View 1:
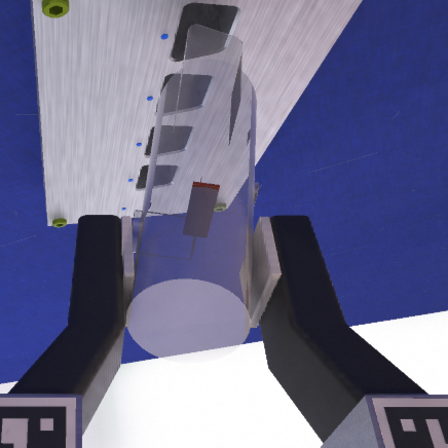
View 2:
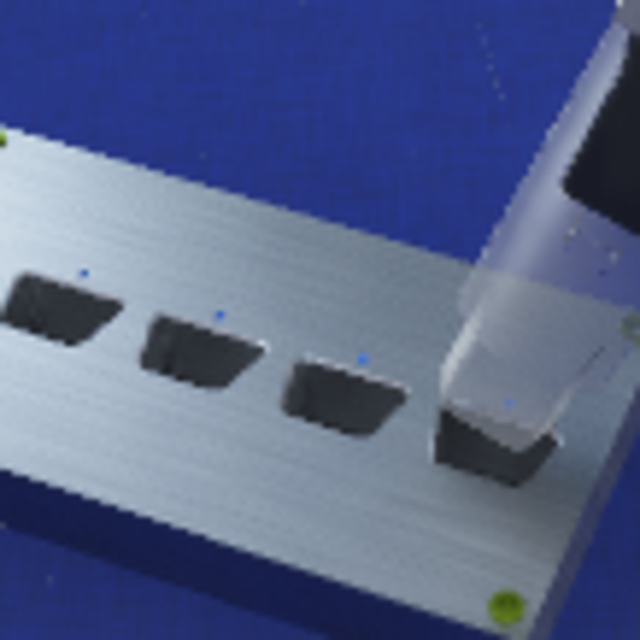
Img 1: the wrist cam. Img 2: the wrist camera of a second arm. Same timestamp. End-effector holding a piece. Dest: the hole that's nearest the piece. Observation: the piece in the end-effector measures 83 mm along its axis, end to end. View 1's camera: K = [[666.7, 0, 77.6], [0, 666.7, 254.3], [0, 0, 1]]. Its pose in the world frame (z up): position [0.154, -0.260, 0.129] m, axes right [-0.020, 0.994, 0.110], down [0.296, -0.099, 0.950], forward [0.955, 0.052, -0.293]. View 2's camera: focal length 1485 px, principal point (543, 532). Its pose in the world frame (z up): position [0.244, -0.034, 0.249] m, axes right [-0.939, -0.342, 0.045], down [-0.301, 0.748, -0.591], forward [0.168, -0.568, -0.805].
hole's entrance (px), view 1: (204, 32)
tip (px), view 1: (210, 64)
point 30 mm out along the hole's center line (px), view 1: (223, 130)
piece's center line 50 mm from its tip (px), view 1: (197, 201)
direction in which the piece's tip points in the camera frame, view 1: [0.17, -0.79, 0.59]
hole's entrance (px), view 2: (489, 444)
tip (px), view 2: (489, 411)
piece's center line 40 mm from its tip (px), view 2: (585, 253)
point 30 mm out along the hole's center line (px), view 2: (491, 339)
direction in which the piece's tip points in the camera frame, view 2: [-0.45, 0.64, 0.62]
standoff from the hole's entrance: 10 mm
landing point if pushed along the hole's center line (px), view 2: (488, 444)
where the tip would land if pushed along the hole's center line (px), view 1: (204, 32)
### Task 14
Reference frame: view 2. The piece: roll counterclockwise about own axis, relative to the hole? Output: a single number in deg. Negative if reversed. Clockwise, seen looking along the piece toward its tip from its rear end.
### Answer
2
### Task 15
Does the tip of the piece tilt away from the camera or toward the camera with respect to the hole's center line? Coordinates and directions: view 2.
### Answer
toward
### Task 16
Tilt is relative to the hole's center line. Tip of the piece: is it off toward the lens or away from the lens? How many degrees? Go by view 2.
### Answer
Toward the lens, 9°
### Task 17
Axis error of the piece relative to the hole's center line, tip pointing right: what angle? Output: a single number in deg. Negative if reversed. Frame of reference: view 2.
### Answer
-24
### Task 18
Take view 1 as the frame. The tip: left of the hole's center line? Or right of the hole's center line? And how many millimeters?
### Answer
0 mm
